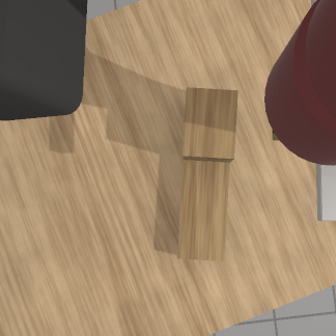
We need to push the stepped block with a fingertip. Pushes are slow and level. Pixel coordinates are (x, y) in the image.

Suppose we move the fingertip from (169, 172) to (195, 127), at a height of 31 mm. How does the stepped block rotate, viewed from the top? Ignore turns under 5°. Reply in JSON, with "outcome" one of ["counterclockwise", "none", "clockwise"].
{"outcome": "clockwise"}

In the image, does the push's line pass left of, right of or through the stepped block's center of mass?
Left of it

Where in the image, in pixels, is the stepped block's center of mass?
(206, 156)

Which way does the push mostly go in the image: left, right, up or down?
up
